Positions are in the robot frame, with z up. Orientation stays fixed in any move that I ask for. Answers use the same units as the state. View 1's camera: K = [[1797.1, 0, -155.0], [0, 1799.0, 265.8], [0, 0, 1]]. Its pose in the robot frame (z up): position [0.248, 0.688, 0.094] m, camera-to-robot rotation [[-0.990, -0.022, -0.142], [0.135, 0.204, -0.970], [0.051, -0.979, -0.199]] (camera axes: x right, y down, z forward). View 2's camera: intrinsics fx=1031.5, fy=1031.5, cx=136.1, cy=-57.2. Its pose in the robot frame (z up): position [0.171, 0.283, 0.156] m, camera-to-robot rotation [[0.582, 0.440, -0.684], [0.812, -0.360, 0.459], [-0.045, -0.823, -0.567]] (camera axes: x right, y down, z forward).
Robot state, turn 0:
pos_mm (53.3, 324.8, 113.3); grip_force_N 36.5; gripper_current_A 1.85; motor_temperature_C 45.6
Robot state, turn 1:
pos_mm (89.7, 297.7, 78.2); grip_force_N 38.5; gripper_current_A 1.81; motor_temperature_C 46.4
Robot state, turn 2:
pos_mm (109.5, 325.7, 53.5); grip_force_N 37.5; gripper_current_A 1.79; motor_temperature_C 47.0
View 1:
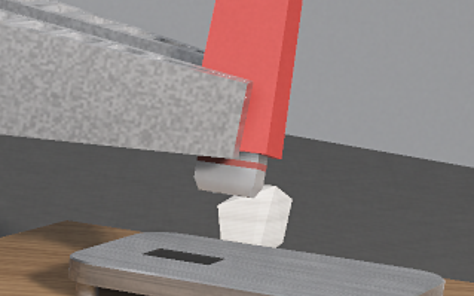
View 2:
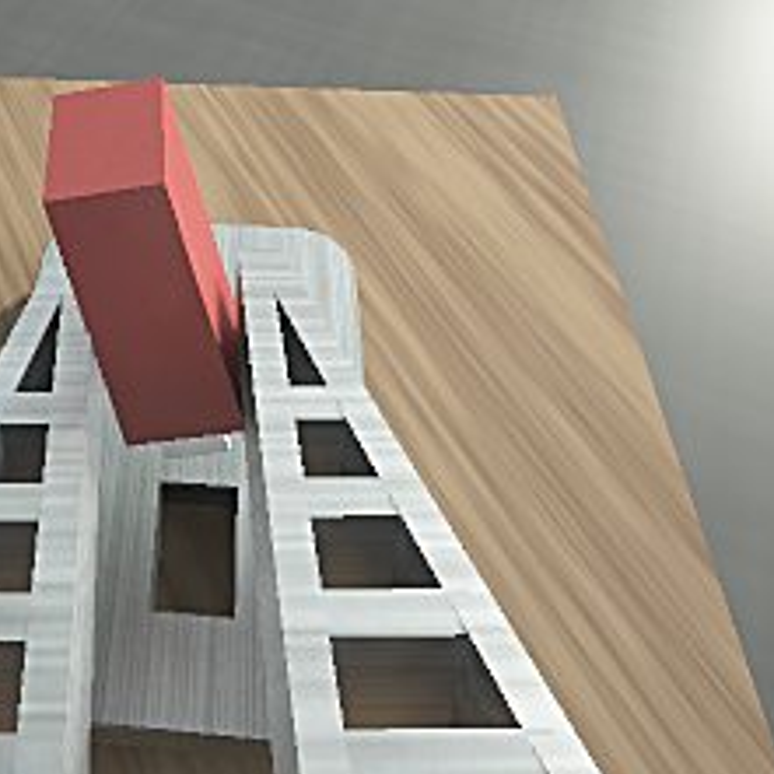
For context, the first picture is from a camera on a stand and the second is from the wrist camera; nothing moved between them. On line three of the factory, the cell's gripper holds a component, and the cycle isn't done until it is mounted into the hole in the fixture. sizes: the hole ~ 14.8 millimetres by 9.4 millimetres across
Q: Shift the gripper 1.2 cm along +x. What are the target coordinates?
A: (121.5, 325.7, 53.5)
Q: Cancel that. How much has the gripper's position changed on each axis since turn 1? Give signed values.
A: (19.8, 28.0, -24.7)
